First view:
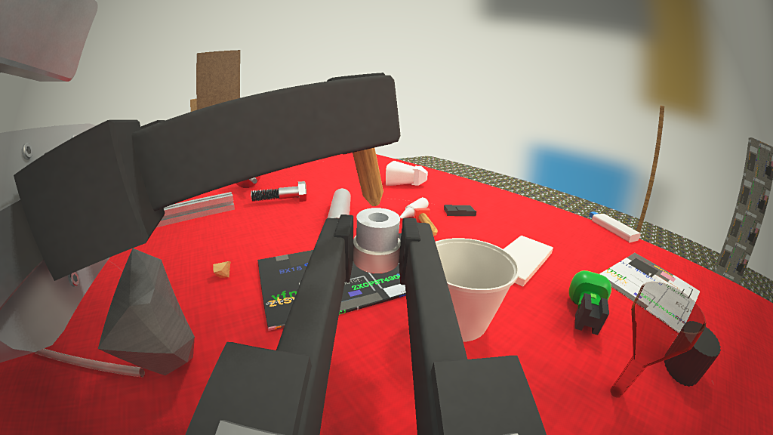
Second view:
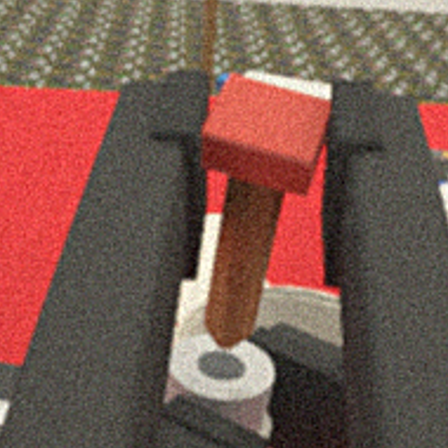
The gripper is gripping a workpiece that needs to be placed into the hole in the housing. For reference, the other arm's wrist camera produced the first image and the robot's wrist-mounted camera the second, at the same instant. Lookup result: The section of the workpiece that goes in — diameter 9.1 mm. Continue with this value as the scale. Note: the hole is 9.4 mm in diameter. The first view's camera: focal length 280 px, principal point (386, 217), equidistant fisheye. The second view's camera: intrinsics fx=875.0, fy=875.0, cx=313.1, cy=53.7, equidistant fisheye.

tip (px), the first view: (375, 203)
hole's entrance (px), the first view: (378, 217)
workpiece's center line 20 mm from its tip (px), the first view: (366, 162)
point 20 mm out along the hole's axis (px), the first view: (380, 175)
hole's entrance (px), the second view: (221, 365)
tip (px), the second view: (225, 341)
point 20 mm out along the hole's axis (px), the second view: (237, 276)
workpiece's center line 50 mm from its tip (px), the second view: (269, 121)
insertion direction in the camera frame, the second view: [-0.19, 0.94, 0.28]
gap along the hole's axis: 7.0 mm
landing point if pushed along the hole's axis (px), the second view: (220, 371)
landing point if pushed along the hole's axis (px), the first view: (374, 217)
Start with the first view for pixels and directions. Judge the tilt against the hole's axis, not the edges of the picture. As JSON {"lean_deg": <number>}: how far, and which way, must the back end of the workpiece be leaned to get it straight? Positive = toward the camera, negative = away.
{"lean_deg": -7}
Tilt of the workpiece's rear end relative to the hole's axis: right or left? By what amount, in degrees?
left, 13 degrees
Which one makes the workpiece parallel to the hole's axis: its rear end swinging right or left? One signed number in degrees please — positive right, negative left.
+13
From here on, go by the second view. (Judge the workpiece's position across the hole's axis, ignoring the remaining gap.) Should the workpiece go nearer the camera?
No
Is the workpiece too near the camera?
Yes
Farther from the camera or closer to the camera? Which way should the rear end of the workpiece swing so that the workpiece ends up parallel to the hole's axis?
farther
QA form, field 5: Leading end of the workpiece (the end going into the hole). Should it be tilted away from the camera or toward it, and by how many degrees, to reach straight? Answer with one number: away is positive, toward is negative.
-15°
